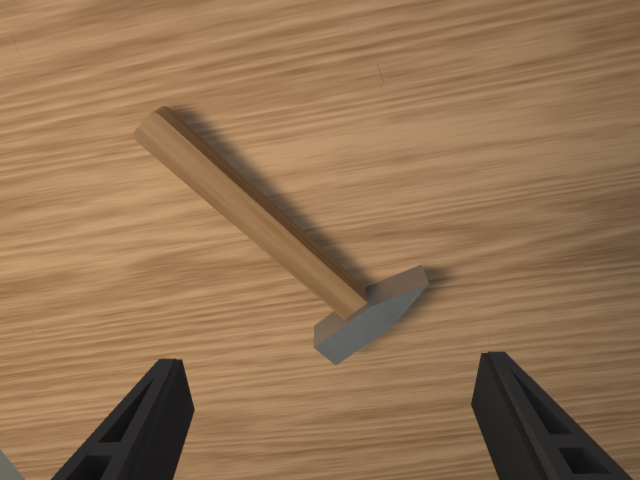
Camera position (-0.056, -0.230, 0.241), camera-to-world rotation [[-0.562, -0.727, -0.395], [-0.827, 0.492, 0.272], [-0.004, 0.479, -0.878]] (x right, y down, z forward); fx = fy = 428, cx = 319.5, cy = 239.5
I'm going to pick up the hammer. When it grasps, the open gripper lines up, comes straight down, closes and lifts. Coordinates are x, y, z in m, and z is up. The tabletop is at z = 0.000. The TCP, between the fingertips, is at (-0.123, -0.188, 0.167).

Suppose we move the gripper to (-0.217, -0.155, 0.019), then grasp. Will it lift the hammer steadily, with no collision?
Yes

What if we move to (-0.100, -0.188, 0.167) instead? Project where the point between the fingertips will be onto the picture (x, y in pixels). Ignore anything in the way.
(272, 318)

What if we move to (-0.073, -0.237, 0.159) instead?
(403, 72)

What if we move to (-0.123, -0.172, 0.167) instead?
(279, 407)

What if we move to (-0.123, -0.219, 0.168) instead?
(452, 327)

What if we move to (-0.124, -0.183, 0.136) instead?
(320, 313)

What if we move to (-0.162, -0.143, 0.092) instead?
(293, 345)

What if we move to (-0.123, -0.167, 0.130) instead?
(278, 319)
